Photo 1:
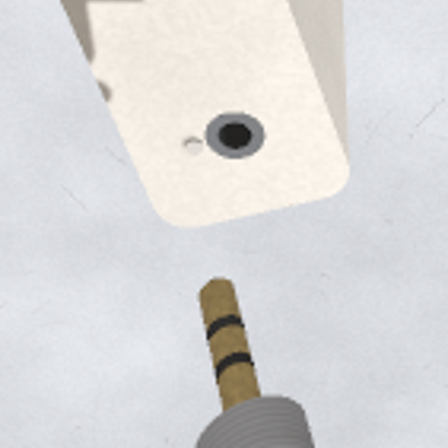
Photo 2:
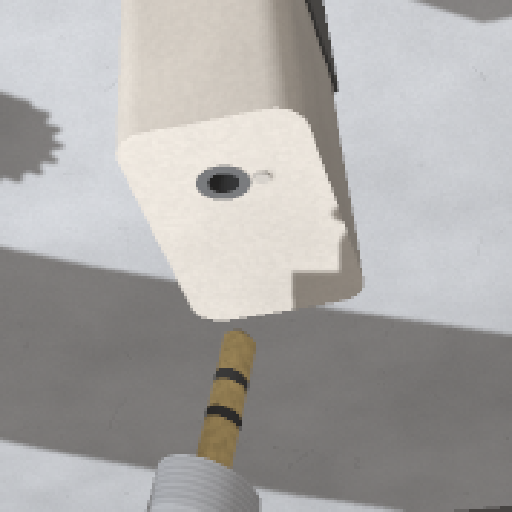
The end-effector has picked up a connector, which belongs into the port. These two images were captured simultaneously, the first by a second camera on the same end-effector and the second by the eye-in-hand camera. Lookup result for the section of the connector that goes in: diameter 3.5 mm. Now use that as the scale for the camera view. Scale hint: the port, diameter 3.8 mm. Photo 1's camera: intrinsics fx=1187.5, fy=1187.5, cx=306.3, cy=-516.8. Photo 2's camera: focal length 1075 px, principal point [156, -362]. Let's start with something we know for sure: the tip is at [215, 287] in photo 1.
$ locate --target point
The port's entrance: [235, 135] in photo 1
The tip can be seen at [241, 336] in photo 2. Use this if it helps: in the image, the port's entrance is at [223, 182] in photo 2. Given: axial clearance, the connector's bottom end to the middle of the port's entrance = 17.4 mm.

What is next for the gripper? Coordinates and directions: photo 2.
Swing the connector's tail end 16.5° right and 2.1° away from the camera, pivoting on its tip. Shift the connector 0.9 mm left. Then slide it straight in.
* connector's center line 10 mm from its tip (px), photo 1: [239, 392]
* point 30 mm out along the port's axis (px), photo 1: [215, 426]
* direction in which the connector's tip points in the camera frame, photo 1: [-0.29, -0.32, 0.90]
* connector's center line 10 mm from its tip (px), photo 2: [218, 440]
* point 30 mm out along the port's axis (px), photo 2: [240, 479]
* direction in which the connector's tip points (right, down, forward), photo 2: [0.29, -0.46, 0.84]
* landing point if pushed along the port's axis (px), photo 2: [231, 182]
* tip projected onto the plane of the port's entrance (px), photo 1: [226, 136]
